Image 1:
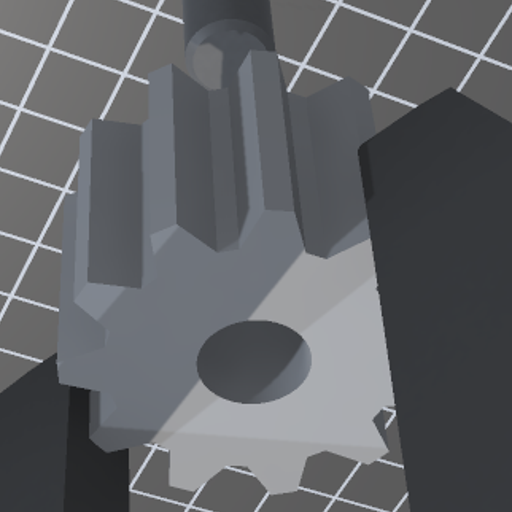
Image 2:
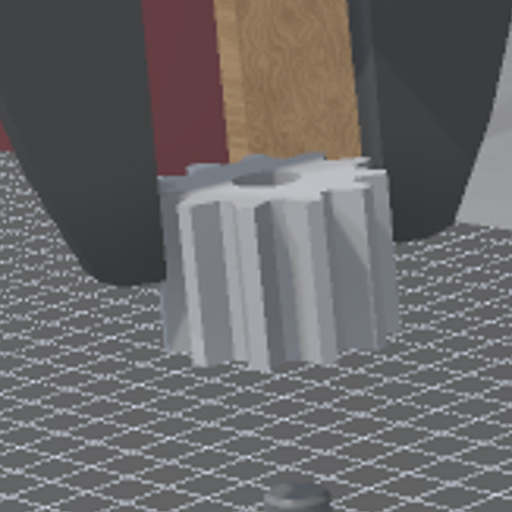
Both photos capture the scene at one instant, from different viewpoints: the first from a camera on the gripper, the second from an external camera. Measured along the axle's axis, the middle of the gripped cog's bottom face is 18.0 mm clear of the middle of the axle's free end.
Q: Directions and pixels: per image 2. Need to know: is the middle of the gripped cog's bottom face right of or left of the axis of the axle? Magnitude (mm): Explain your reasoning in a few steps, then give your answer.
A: Leading end at (281, 336), axle at (296, 490)
Gap along the axis ≈ 18.0 mm
Pushed straight on, it lands at (296, 490)
Its miss has a component of 0.0 px right
Scale that way ≈ 8.94 px/mm
Offset = 0.0 / 8.94 = 0.0 mm
Answer: 0.0 mm

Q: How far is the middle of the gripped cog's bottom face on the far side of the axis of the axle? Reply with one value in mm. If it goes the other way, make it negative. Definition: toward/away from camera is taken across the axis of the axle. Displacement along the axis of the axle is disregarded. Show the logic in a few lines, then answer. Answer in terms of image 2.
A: Image 2: leading end at (281, 336), axle at (296, 490)
Image 1: leading end at (241, 197), axle at (230, 61)
Let g be the gap along the axis, d the offset away from image 2's camera, and s the offset to the right in image 2
s ≈ 0.0 mm
In image 2 it looks 17.0 mm out along the axis: 0.95 g + 0.32 d = 17.0
In image 1 it looks 10.2 mm out along the axis: 0.57 g - 0.79 d - 0.25 s = 10.2
Solving: g = 17.9 mm, d = 0.0 mm
Answer: 0.0

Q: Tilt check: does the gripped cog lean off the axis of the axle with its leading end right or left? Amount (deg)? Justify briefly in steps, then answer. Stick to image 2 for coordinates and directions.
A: Leading end at (281, 336)
10 mm back along its center line: (273, 249)
If it were straight, that would be at (273, 249)
The difference has a component of 0.2 px left
At about 9.01 px/mm, that's 0.2 / 9.01 = 0.0 mm
Its tail end leans asin(0.0 / 10) = 0° that way
Answer: 0°

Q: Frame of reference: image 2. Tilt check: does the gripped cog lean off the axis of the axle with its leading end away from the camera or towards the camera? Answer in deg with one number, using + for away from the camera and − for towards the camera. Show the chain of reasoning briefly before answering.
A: If it were straight, the gripped cog would be seen about 74° from end-on
It's seen about 74° from end-on
Its tail end leans 74 - 74 = 0°
Answer: 0

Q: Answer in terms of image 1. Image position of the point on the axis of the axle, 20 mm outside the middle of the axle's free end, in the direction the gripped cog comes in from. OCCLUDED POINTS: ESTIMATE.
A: (242, 213)

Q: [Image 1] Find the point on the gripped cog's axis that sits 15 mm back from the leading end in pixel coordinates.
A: (251, 332)

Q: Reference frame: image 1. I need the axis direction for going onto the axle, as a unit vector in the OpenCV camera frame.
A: [-0.06, -0.63, 0.77]

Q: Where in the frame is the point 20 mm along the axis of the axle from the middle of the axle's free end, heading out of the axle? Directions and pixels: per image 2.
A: (280, 318)

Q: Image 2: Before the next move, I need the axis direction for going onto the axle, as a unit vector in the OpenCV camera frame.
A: [0.11, 0.99, 0.10]

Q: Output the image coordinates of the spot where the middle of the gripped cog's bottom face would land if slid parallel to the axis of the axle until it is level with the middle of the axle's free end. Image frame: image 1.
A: (231, 62)
